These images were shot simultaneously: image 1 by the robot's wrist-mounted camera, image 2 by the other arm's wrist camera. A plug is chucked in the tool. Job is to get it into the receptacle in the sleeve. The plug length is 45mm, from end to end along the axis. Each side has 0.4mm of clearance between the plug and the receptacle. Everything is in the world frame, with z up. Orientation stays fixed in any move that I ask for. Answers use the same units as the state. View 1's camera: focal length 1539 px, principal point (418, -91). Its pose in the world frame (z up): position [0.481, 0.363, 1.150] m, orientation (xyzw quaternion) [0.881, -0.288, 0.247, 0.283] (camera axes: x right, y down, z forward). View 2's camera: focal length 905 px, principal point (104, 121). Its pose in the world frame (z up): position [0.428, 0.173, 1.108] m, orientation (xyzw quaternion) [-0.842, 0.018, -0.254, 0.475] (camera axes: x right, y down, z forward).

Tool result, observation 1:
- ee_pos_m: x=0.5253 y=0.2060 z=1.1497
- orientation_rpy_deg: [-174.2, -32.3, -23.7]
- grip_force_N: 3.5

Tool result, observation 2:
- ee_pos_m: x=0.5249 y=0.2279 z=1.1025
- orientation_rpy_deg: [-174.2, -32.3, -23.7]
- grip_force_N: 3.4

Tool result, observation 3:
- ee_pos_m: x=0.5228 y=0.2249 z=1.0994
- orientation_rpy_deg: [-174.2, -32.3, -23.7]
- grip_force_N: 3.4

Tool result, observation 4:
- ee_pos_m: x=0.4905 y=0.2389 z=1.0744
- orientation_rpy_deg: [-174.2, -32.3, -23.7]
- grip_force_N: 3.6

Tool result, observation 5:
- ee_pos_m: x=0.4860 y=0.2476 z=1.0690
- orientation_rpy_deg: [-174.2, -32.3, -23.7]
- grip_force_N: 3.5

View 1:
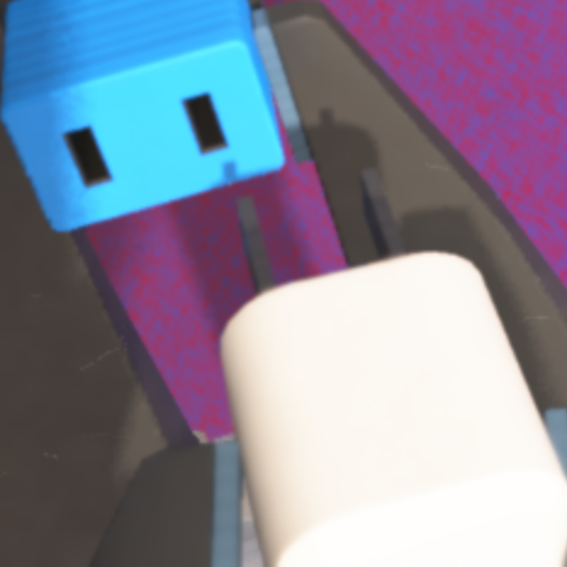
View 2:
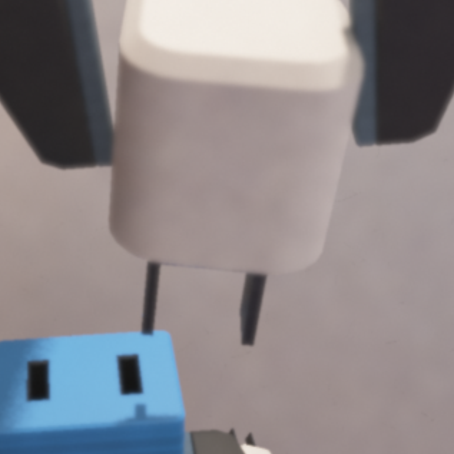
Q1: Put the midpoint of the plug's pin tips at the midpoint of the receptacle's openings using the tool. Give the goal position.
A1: x=0.4788 y=0.2533 z=1.0519
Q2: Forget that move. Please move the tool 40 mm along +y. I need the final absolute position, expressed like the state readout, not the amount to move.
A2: x=0.4860 y=0.2876 z=1.0690
